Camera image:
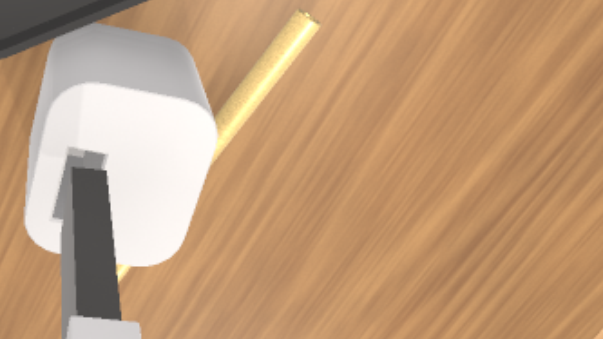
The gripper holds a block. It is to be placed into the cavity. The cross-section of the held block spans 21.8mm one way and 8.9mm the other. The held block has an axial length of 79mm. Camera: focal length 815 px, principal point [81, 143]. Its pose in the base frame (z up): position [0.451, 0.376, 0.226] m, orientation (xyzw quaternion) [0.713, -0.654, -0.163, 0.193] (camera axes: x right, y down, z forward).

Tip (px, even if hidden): [82, 201]
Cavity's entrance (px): [78, 188]
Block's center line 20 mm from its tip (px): [85, 252]
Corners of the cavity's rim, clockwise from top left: [69, 149], [105, 155], [86, 225], [52, 219]
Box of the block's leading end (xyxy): [64, 168, 102, 233]
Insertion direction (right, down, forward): [-0.02, -0.49, 0.87]
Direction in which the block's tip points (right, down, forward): [-0.03, -0.54, 0.84]
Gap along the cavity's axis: 9.5 mm
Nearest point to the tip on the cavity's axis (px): [78, 208]
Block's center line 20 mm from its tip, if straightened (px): [84, 248]
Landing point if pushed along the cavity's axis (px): [82, 182]
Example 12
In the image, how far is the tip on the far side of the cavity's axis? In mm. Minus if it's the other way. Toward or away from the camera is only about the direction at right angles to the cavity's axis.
-1.9
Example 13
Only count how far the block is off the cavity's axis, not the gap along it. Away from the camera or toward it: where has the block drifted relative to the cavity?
Toward it
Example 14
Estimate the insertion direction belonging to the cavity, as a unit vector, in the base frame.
[0.00, 0.00, -1.00]
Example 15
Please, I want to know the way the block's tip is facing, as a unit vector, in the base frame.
[0.06, 0.02, -1.00]
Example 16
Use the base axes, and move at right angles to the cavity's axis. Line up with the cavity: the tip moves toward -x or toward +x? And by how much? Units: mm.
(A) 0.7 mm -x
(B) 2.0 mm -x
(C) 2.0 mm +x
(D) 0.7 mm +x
B
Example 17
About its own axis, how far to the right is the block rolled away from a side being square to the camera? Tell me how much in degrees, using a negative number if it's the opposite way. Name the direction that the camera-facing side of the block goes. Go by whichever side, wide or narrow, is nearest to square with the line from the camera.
10
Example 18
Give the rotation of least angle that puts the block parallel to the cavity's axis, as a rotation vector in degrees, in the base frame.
[-1, 3, 0]
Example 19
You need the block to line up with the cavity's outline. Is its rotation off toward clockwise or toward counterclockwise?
It's off toward counterclockwise.
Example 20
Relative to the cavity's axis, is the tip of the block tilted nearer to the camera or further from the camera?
Nearer
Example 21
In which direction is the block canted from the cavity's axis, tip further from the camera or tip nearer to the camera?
Nearer
